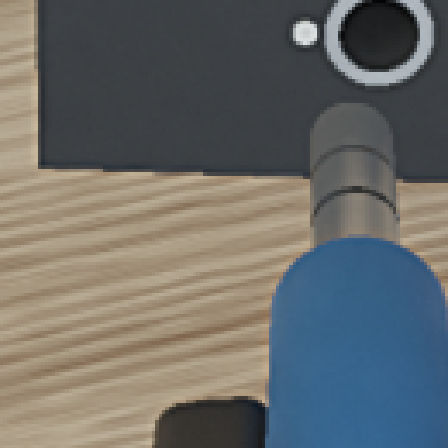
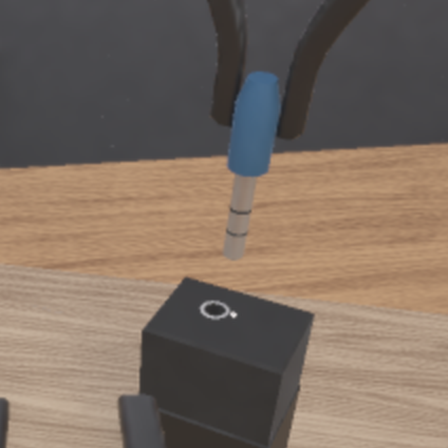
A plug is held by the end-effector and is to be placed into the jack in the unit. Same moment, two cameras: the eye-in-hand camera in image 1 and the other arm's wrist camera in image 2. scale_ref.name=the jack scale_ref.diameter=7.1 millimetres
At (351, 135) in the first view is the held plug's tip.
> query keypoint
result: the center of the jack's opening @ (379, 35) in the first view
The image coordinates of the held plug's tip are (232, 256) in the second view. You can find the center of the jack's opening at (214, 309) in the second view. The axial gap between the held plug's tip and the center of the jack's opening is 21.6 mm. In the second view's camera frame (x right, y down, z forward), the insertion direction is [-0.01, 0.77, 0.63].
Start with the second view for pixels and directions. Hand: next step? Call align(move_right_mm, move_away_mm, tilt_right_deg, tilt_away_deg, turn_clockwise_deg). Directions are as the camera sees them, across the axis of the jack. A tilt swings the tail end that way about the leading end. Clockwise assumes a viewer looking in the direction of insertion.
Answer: align(-3.4, 1.5, -2, 3, 0)
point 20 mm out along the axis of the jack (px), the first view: (397, 133)
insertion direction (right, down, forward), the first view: [-0.12, -0.48, 0.87]
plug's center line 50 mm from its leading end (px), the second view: (259, 96)
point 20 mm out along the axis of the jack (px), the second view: (220, 256)
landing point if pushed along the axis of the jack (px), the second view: (225, 313)
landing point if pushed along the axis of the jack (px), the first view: (336, 28)
